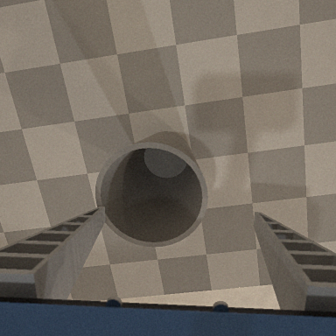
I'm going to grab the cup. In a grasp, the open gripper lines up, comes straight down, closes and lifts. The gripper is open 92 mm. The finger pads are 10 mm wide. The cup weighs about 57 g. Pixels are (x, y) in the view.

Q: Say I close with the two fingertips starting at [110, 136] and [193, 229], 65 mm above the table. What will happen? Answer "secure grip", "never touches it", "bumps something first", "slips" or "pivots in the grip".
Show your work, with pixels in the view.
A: Way in: clear.
The fingers overlap it by 26 mm from their tips.
Width at the pads: 69 mm
Once gripped, the pads press on it head-on.
Weight: about 57 g
Center of mass: [160, 171], 4 mm horizontally from the middle of where it's gripped
The pads can hold that.
Answer: secure grip
